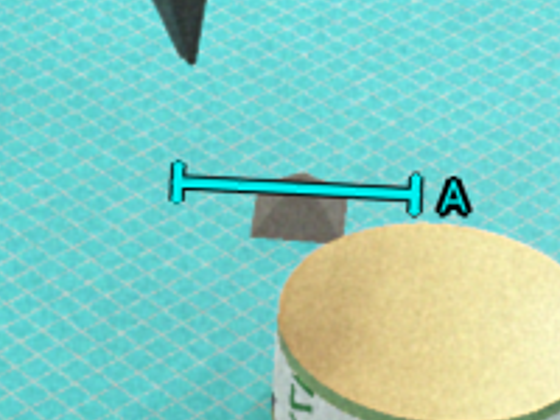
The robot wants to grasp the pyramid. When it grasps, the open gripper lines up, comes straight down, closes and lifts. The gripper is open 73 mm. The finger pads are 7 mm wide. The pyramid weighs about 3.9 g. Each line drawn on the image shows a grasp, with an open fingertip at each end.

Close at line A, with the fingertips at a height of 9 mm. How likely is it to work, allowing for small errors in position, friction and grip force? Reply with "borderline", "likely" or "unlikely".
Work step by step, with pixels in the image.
Open fingertips: (177, 182) and (415, 194)
Way in: clear.
The fingers overlap it by 6 mm from their tips.
They meet a corner or a slope.
That's too steep for friction to hold.
Answer: unlikely
